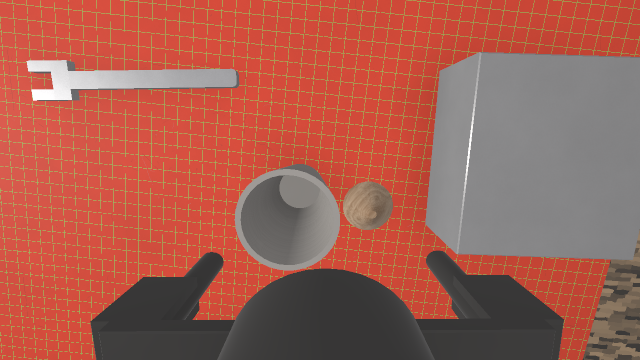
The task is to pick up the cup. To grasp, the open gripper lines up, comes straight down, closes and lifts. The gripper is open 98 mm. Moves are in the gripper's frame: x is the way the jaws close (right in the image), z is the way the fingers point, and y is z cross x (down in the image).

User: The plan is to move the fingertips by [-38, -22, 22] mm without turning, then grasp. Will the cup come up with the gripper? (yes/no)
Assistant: no
